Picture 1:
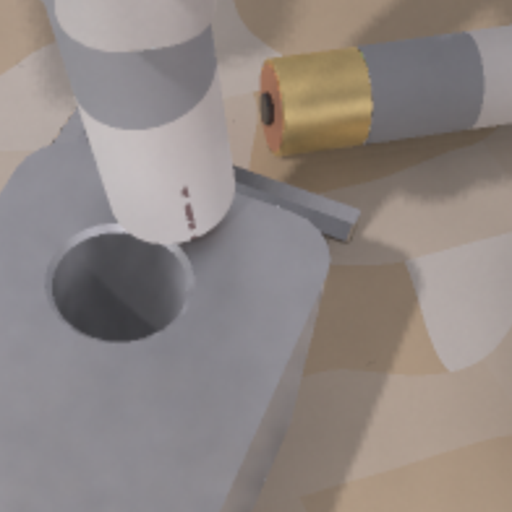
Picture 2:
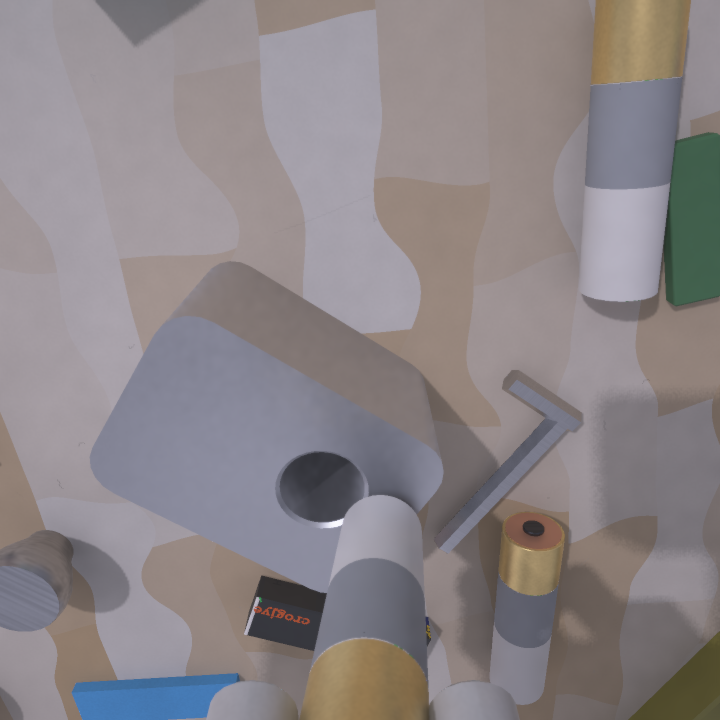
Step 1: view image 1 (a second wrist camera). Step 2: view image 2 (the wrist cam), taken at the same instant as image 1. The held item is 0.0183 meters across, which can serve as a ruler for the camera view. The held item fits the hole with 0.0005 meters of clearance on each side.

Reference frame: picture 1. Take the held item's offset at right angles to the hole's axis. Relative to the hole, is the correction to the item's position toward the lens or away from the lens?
Toward the lens
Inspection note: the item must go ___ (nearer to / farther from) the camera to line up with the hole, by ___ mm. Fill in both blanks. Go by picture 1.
Nearer to, 15.1 mm
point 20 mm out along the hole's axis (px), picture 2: [315, 552]
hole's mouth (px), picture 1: [119, 281]
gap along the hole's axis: 0.0018 m
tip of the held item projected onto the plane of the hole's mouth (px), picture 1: [171, 199]
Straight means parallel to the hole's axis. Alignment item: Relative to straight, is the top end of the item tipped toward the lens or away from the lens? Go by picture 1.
The top end is tipped 6° toward the lens.
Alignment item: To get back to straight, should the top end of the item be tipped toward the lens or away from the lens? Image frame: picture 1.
The top end should be tipped 6° away from the lens.
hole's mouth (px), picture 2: [321, 490]
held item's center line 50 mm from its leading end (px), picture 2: [366, 701]
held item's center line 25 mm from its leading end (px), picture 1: [144, 76]
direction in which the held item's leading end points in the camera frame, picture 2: [0.08, -0.22, 0.97]
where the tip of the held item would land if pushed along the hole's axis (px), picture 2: [381, 526]
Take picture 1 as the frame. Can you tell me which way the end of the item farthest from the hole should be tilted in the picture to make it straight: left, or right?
Right
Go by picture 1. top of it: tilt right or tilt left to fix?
right
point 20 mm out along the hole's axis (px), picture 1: [119, 185]
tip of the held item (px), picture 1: [172, 191]
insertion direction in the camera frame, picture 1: [0.00, 0.47, 0.88]
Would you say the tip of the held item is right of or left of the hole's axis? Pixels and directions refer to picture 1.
right
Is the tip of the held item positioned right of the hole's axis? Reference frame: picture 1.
yes
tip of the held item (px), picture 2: [381, 531]
